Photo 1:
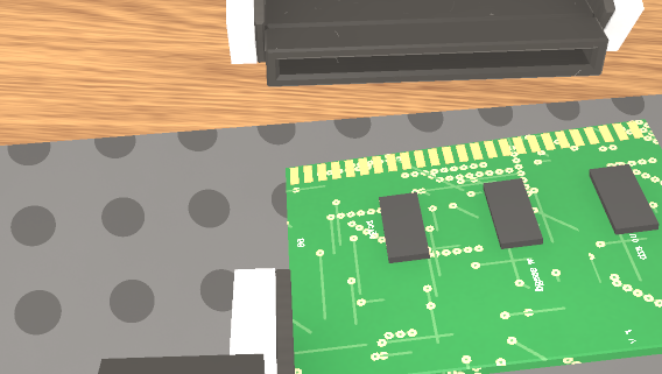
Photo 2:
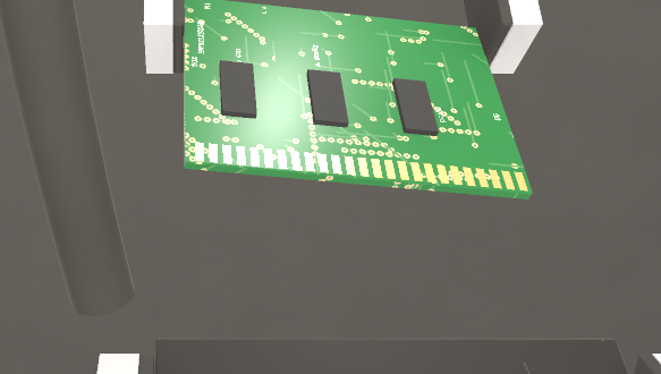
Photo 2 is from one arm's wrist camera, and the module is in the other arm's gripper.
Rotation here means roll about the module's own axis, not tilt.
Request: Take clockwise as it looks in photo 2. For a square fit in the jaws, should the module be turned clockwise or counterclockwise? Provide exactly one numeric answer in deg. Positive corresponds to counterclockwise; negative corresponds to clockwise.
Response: 8
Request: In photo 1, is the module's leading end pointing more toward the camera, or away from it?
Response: away
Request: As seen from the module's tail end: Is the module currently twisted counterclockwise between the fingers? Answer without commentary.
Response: yes
